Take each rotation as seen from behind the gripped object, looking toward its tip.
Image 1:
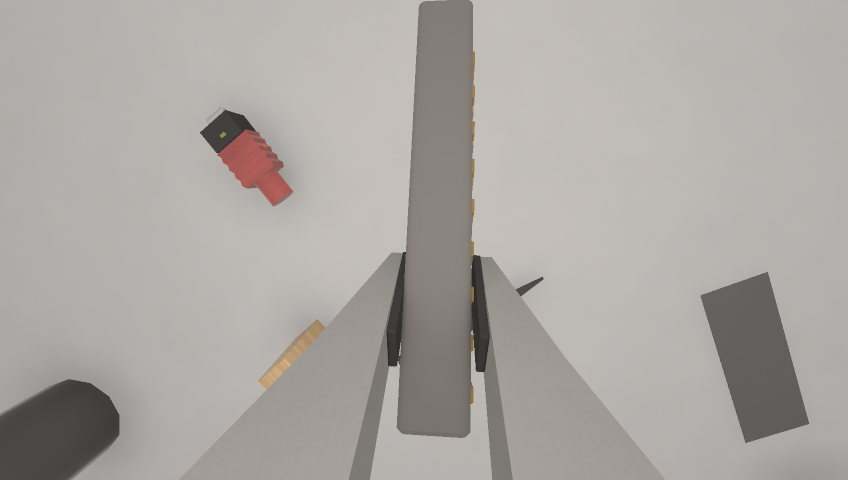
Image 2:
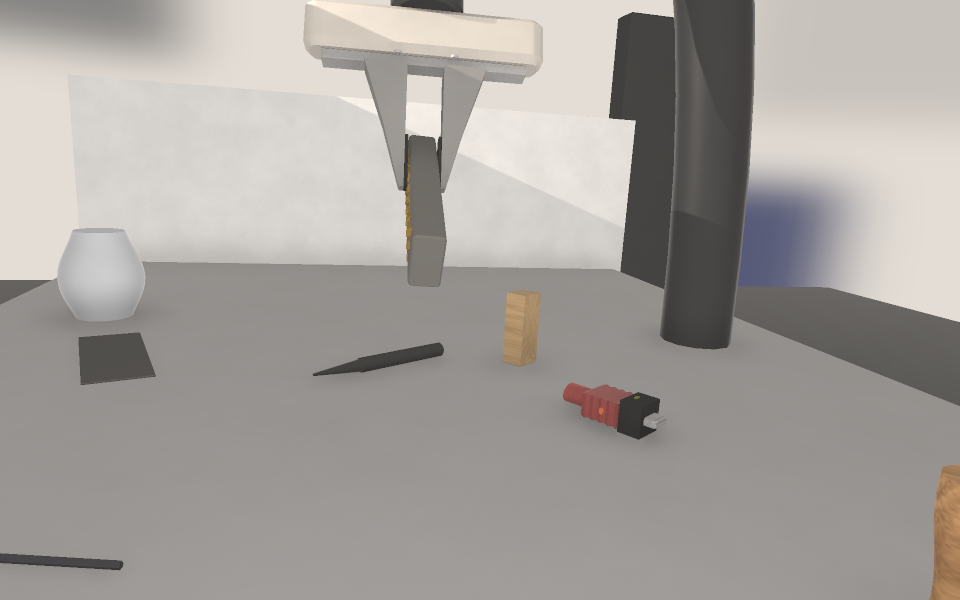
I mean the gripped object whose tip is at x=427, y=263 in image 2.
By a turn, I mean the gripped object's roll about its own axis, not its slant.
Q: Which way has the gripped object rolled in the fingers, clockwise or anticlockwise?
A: Anticlockwise
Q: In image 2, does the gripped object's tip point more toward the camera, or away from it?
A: Toward
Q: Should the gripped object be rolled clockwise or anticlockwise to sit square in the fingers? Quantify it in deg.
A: Clockwise, 3 degrees
